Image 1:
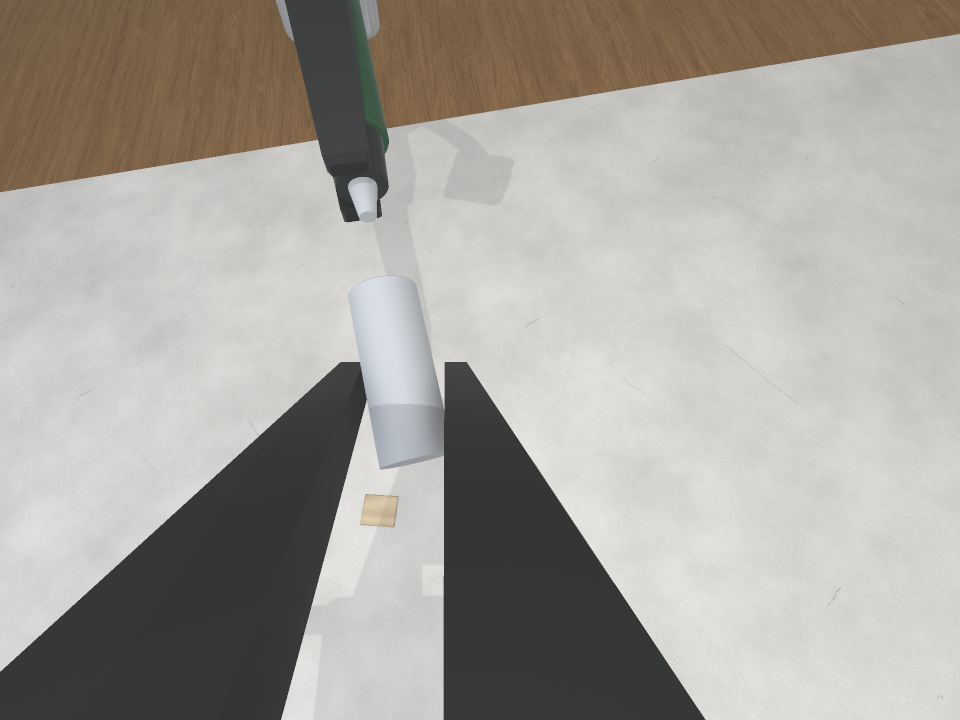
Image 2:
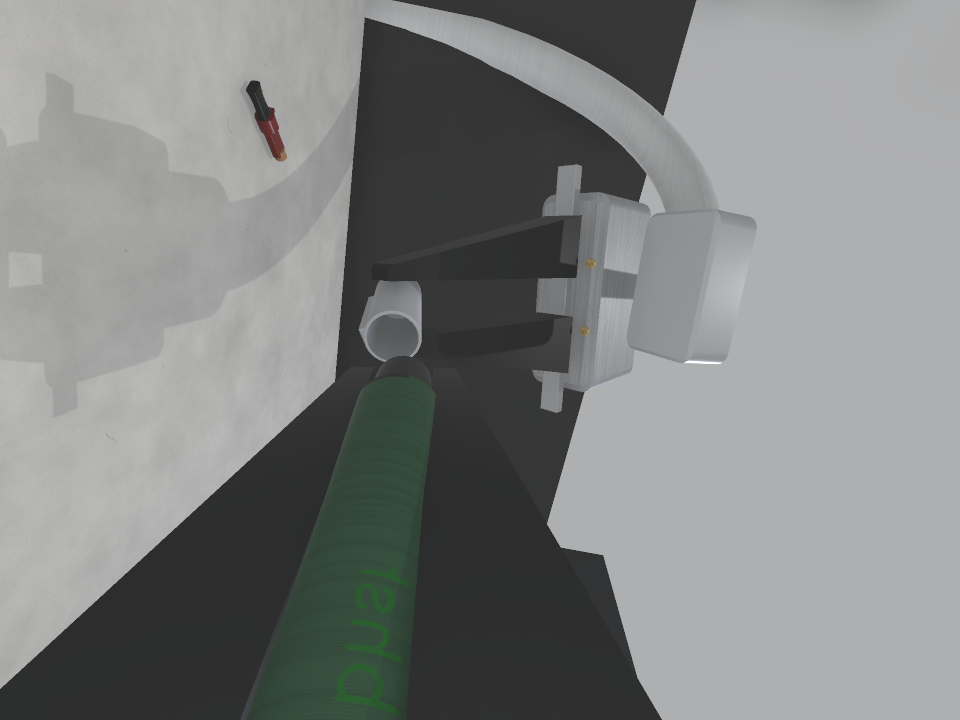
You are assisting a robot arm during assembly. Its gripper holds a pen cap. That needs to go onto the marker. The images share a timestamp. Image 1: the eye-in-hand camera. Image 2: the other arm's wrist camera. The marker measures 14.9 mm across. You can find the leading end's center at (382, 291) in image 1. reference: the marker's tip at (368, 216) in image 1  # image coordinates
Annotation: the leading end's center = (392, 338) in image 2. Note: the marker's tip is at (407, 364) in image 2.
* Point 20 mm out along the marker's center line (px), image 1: (381, 286)
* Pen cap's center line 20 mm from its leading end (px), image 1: (397, 365)
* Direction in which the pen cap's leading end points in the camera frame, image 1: [-0.23, -0.94, 0.23]
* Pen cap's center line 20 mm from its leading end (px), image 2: (395, 314)
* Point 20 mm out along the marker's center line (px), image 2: (412, 336)
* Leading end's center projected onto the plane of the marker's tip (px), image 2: (385, 363)
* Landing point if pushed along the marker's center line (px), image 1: (371, 230)
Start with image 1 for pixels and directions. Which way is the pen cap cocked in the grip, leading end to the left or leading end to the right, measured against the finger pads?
Left
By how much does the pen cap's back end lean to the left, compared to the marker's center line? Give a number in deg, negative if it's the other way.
-1
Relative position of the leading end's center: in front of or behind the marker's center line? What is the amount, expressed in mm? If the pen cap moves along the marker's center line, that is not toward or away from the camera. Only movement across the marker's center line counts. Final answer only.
6 mm behind
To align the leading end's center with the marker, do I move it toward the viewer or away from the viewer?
Toward
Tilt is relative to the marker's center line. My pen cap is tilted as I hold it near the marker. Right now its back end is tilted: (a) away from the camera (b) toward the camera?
a
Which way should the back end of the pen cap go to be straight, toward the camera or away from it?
Toward the camera, by 3°.
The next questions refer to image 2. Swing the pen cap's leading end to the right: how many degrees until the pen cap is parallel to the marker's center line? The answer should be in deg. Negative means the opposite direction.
-3
